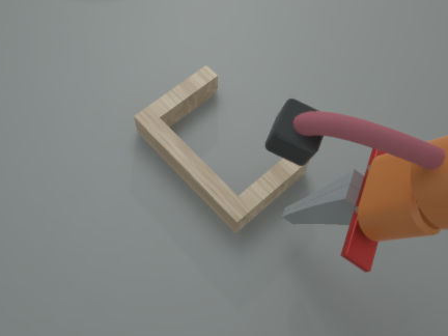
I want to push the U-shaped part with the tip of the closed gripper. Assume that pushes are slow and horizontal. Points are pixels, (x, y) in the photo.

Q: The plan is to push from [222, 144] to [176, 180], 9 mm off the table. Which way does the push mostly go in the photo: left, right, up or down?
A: left

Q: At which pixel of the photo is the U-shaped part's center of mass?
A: [209, 153]

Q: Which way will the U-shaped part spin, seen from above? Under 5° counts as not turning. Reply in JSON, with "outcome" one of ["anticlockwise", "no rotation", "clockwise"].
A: {"outcome": "no rotation"}
